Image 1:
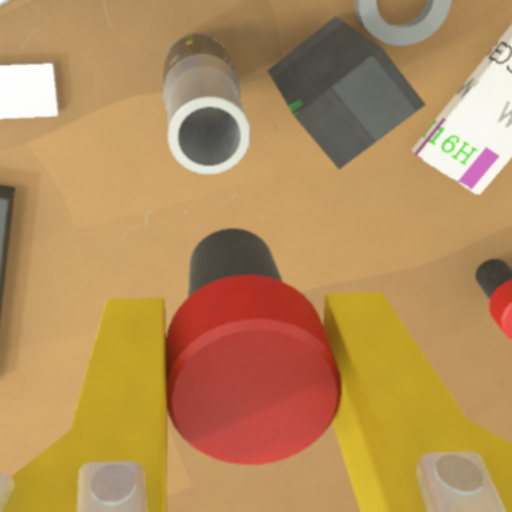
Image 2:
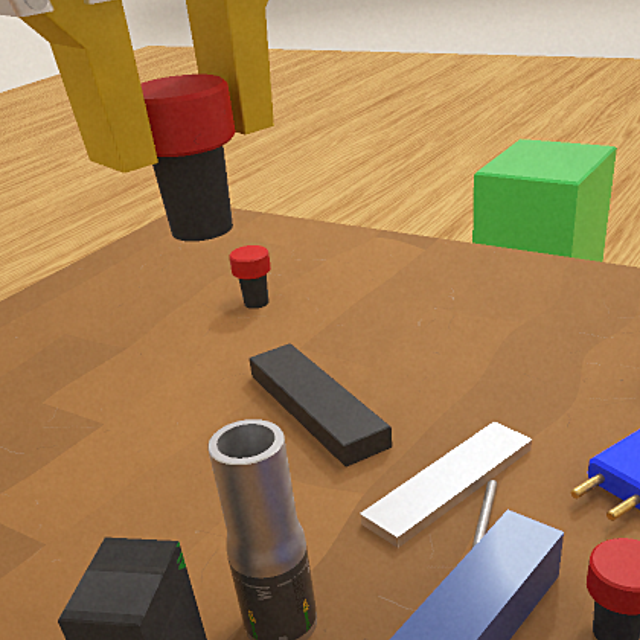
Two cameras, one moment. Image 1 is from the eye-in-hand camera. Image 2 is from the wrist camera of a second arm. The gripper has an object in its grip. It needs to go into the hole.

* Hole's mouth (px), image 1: (209,136)
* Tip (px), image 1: (231,265)
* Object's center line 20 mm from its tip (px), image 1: (242,330)
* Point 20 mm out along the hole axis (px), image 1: (213,162)
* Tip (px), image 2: (202,229)
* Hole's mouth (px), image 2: (245,440)
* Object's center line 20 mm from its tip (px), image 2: (187,152)
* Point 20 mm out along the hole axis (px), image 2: (235,387)
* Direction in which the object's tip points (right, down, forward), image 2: [0.09, 0.79, 0.61]
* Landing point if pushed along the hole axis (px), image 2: (243,439)
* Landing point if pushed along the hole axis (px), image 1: (209,140)
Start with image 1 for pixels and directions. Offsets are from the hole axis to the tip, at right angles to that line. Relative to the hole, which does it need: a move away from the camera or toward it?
toward
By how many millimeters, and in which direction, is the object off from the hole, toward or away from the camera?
1.1 mm away from the camera
